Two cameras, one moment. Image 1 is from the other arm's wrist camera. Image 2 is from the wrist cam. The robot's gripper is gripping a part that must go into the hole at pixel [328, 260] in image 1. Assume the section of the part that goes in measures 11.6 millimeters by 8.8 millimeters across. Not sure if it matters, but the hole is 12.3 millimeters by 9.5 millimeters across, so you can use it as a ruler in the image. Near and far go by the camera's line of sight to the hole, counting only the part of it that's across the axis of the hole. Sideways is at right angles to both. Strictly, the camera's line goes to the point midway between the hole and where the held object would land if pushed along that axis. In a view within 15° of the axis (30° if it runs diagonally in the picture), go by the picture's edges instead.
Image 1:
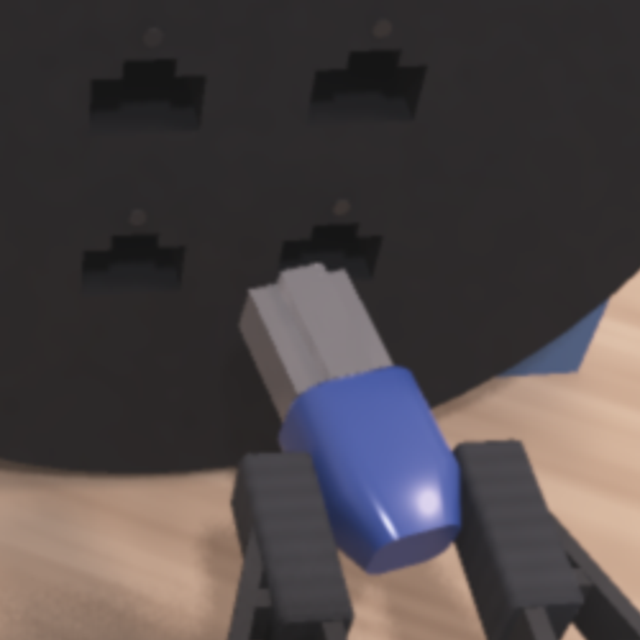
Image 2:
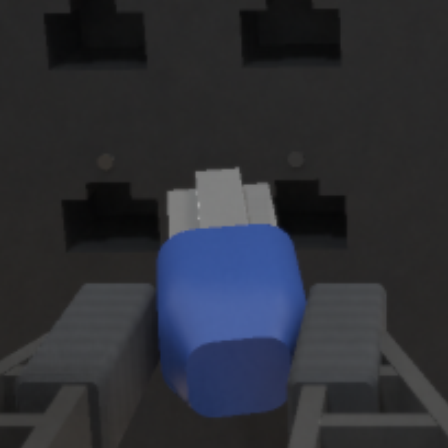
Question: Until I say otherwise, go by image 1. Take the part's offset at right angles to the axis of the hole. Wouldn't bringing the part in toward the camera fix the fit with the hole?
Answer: No

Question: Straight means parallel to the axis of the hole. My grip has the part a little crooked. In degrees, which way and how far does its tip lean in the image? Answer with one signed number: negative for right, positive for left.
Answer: 8°

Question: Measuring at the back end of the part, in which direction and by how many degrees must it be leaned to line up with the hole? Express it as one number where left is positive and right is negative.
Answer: +8°

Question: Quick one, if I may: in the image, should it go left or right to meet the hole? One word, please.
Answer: right

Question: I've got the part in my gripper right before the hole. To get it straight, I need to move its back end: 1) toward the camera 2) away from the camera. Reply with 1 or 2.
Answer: 1

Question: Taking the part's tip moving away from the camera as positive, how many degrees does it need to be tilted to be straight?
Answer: 13°
